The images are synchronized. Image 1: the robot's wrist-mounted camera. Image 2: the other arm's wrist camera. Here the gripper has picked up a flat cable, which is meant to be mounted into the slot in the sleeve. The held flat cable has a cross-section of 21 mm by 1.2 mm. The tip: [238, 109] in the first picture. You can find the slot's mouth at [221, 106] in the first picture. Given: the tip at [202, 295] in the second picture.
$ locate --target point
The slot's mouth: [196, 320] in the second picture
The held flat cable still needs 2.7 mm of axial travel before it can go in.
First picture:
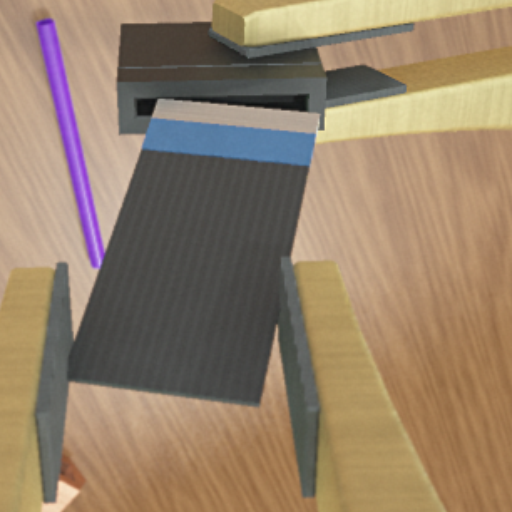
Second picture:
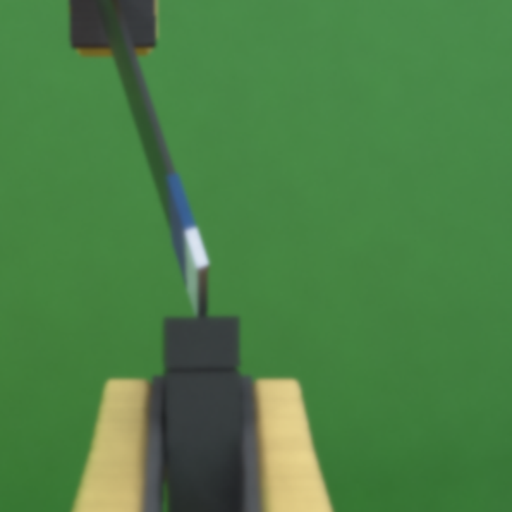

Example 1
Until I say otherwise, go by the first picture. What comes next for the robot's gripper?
Swing the flat cable's tail end 15° right and 15° towards the camera, pivoting on its tip. Move the flat cable 2.1 mm left. Then slide it straight in.
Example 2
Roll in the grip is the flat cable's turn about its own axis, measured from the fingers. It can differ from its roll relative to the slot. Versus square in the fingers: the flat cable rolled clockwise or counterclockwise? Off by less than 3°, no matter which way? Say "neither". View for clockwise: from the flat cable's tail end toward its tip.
neither
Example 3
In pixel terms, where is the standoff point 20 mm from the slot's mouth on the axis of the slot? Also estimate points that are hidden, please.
[229, 171]
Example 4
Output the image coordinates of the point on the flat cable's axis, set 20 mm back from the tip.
[209, 214]
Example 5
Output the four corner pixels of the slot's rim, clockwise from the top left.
[136, 100], [306, 96], [306, 113], [136, 117]
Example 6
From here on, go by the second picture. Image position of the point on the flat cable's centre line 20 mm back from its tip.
[147, 127]
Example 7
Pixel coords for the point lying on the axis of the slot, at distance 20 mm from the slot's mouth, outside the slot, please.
[192, 135]
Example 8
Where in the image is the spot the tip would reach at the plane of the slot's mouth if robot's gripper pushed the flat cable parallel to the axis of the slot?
[203, 320]
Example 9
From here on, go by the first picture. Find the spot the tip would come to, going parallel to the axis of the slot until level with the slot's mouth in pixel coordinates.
[237, 101]
